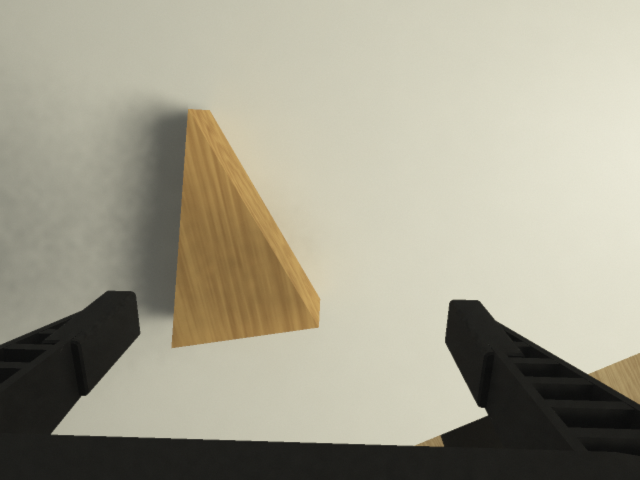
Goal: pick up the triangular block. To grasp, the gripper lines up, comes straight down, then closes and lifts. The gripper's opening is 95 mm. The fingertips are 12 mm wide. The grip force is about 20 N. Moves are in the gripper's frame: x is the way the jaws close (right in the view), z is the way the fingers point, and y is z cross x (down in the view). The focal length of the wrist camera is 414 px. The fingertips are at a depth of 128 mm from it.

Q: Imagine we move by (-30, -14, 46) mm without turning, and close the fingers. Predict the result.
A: It's held firmly, and lifts cleanly.
